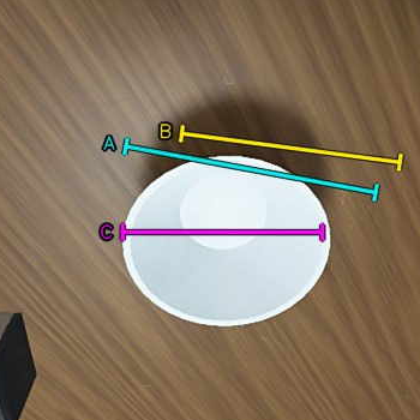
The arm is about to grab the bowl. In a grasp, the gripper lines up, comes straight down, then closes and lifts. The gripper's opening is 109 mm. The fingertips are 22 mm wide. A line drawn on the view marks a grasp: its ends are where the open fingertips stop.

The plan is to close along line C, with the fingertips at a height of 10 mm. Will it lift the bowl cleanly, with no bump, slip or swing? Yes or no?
Yes
